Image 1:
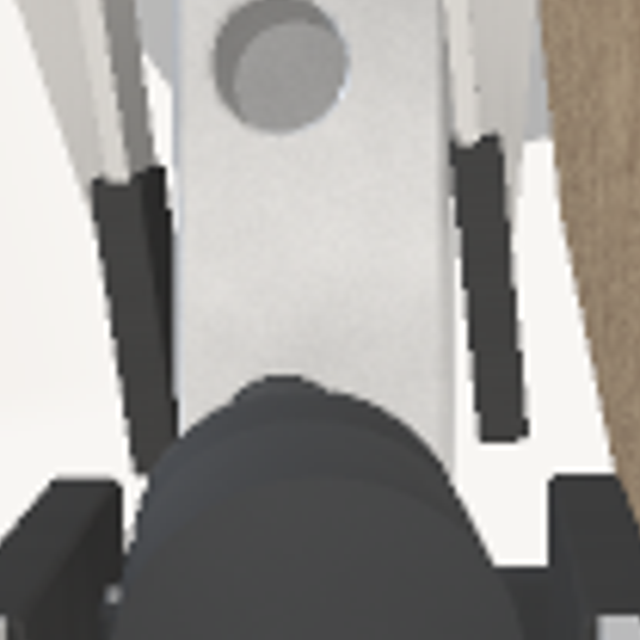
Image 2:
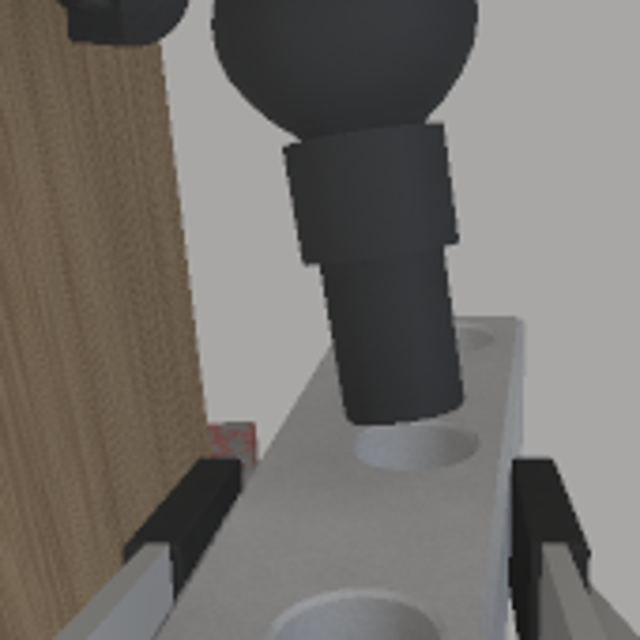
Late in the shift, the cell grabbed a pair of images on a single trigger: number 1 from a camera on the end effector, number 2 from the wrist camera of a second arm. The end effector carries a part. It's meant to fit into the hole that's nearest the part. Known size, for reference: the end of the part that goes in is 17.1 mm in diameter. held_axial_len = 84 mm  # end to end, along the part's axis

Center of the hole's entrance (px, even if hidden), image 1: [281, 453]
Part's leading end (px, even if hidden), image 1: [283, 438]
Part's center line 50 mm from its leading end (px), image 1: [300, 555]
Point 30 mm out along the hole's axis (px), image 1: [252, 472]
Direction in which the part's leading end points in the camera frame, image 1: [-0.10, -0.27, 0.96]
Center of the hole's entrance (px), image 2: [415, 443]
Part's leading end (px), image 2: [405, 411]
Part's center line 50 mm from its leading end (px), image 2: [346, 28]
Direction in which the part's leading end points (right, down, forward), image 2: [0.14, 0.95, 0.29]
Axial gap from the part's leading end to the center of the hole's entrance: 6 mm
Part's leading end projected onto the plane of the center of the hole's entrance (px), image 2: [406, 449]
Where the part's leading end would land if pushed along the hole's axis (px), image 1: [288, 435]
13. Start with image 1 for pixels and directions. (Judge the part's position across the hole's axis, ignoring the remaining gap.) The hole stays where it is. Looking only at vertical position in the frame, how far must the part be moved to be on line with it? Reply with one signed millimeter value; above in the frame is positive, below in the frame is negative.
-2 mm
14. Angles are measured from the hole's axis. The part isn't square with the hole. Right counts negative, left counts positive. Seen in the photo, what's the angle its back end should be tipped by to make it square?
8°
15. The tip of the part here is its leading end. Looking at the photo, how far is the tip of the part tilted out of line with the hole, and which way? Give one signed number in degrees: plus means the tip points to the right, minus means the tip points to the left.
-8°
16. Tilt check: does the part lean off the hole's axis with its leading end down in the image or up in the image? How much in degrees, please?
Up, 10 degrees
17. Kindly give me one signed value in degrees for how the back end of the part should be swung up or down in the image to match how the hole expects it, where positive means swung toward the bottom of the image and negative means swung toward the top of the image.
-10°
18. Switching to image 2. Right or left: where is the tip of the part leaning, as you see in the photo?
right
